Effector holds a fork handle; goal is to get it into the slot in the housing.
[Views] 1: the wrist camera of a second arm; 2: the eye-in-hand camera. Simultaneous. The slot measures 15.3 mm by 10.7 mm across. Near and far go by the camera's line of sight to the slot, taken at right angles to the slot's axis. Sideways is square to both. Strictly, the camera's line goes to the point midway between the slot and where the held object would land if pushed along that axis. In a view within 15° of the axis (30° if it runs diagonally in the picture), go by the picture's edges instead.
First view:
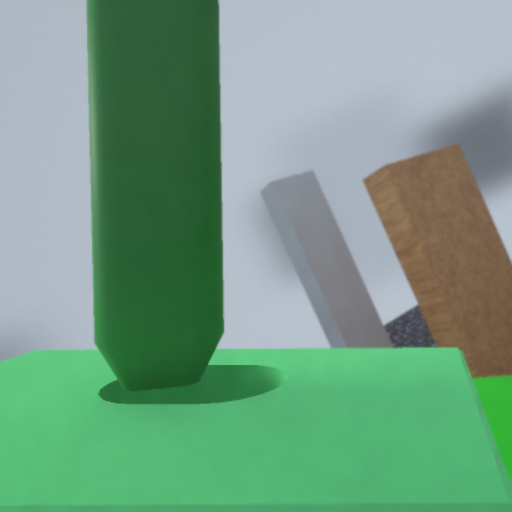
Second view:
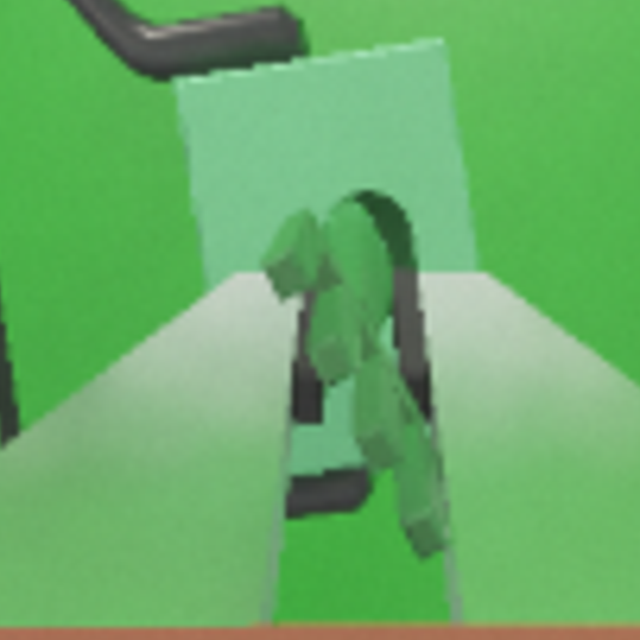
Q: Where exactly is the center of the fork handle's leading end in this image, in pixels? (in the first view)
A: (163, 383)

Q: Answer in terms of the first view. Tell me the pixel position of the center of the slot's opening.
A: (197, 382)

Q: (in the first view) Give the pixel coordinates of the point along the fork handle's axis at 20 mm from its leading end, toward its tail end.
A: (158, 147)

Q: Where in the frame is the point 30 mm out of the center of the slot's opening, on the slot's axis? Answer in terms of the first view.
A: (191, 35)

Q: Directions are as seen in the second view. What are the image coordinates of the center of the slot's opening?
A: (370, 255)

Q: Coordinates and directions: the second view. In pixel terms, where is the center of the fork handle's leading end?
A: (357, 237)

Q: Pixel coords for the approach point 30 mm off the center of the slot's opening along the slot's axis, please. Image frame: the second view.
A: (372, 279)

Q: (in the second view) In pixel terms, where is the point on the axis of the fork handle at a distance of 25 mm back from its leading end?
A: (357, 254)

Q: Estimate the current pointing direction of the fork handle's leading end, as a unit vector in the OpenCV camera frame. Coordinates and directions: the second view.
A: [0.01, -0.03, 1.00]

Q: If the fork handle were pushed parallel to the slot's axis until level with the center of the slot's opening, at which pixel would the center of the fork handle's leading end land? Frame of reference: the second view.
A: (357, 237)

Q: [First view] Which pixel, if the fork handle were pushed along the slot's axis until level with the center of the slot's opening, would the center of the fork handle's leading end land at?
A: (163, 386)

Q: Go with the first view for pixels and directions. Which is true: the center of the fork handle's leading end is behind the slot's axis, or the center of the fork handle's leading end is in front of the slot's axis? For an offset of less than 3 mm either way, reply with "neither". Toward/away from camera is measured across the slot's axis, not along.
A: neither

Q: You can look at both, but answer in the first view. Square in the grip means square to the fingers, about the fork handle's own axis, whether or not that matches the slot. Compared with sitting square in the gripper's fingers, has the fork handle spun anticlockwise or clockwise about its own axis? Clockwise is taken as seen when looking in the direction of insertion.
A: anticlockwise

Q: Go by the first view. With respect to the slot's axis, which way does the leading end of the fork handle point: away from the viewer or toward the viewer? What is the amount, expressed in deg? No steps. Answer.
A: 0°

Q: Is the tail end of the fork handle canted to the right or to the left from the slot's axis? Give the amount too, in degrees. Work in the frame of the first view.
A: 0°

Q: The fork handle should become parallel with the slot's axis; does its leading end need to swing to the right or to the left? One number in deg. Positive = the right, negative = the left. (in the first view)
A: 0

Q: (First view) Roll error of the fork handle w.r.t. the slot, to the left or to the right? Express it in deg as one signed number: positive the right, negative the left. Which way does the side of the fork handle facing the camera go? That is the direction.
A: 19

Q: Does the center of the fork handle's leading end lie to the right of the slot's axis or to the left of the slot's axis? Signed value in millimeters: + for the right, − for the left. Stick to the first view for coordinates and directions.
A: -3

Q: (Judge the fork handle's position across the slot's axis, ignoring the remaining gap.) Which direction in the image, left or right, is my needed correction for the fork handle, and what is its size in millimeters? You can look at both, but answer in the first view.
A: Right, 3 mm
